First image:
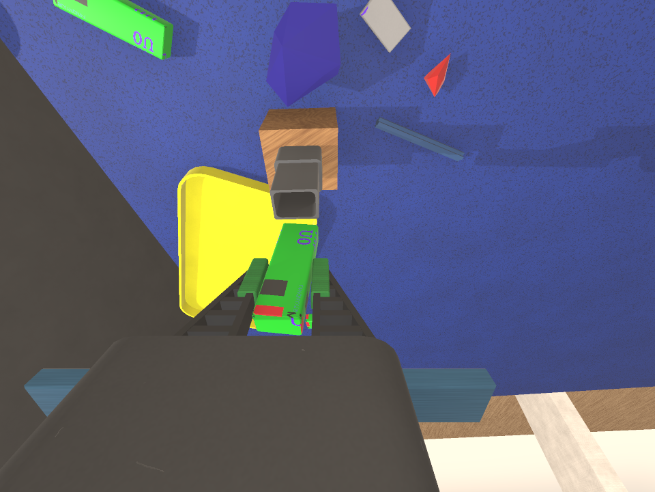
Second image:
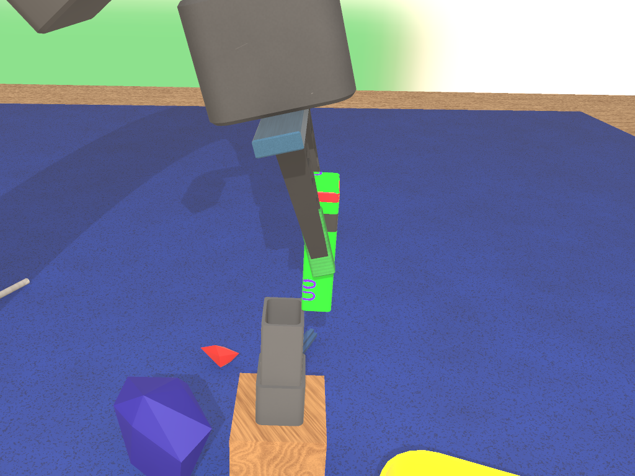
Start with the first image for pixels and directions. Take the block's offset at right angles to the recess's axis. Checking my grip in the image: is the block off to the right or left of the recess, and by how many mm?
Right, 5 mm
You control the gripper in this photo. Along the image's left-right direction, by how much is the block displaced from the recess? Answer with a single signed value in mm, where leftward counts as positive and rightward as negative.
-5 mm
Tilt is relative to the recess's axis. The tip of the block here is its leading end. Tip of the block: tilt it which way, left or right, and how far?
5.8° to the left
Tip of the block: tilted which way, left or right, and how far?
5.8° to the right
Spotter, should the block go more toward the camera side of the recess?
Yes
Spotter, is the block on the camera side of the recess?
No
